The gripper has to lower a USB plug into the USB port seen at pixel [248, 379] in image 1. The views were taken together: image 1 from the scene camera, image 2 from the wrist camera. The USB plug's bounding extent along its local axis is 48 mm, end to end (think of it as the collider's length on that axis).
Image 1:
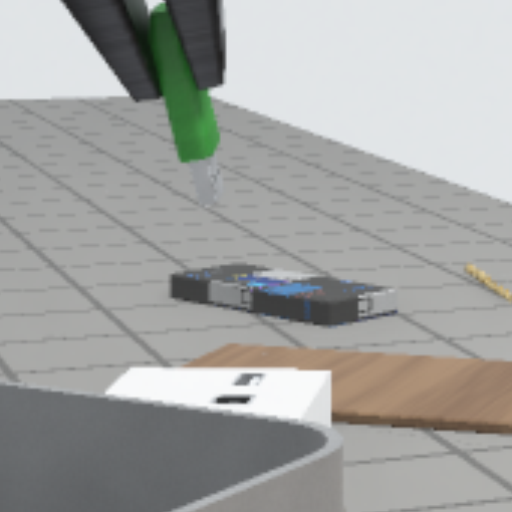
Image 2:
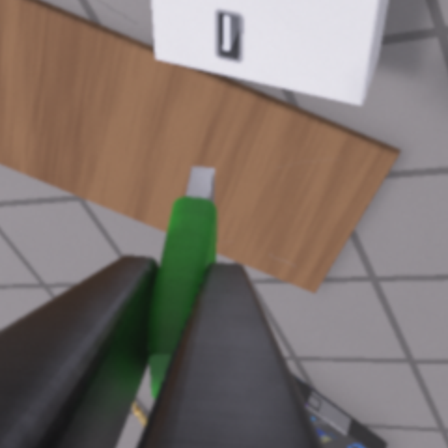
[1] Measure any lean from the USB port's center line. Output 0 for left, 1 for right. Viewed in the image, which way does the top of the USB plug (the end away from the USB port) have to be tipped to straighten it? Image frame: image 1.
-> 1

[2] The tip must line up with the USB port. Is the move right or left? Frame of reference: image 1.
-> Right

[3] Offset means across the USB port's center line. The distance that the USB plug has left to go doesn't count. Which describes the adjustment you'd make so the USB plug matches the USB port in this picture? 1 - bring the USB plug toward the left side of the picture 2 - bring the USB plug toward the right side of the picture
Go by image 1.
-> 2

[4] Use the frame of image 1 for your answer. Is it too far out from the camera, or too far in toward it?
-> Too far out from the camera, 2.3 mm.

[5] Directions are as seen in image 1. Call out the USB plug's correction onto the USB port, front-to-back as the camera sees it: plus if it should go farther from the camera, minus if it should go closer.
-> -2.3 mm

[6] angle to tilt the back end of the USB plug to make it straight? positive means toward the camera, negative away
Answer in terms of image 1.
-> -7°

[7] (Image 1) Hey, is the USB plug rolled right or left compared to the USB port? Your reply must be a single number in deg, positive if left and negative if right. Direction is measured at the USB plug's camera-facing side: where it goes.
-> -2

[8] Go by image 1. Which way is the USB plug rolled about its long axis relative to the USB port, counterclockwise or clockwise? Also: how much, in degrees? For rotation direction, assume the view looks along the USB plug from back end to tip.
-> 2° counterclockwise
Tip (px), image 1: [212, 198]
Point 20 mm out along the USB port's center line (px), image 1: [248, 298]
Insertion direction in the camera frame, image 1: [-0.01, 0.99, 0.11]
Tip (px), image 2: [203, 190]
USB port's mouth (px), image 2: [229, 36]
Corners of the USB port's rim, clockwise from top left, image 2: [218, 11], [240, 16], [239, 60], [218, 55]
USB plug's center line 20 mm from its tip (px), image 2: [189, 261]
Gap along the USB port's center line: 43.9 mm
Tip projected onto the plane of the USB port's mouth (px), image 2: [266, 47]
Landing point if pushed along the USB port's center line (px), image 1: [213, 378]

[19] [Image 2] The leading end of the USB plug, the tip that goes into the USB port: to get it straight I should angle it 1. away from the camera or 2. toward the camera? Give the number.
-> 2
